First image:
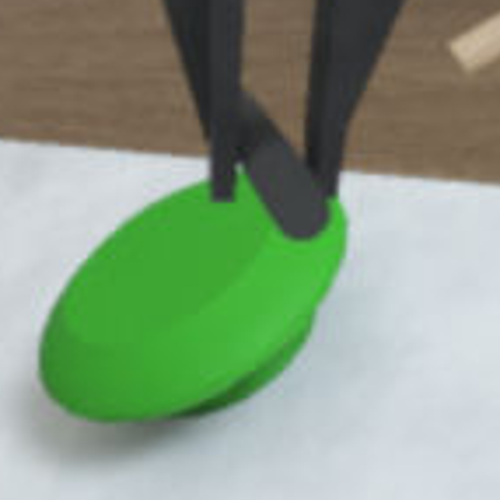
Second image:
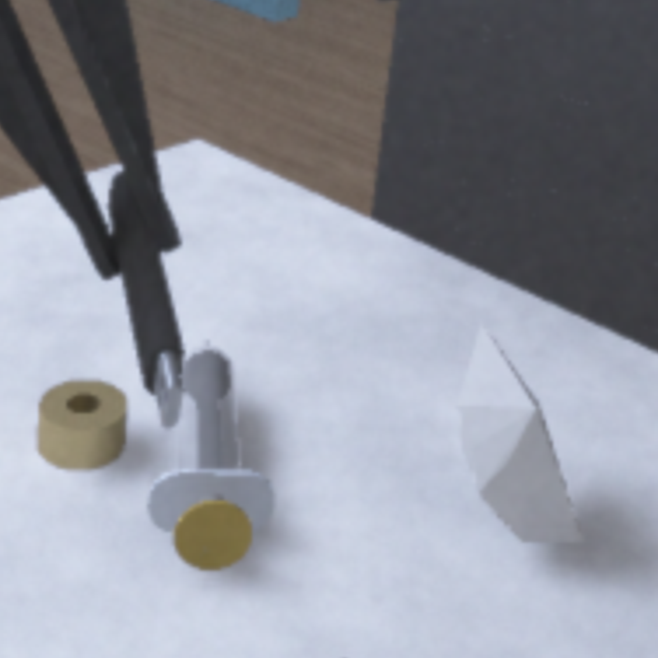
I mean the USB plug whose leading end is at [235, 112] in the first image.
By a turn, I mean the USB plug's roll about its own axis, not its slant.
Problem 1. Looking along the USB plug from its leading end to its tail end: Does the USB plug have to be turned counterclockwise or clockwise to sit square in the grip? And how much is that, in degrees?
counterclockwise, 30°
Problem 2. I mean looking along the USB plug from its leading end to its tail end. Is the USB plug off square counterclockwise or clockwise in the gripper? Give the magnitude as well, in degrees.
clockwise, 30°
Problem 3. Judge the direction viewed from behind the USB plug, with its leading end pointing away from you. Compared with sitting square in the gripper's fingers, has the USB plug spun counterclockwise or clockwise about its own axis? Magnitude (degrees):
counterclockwise, 30°
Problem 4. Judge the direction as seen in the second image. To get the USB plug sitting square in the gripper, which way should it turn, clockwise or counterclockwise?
counterclockwise
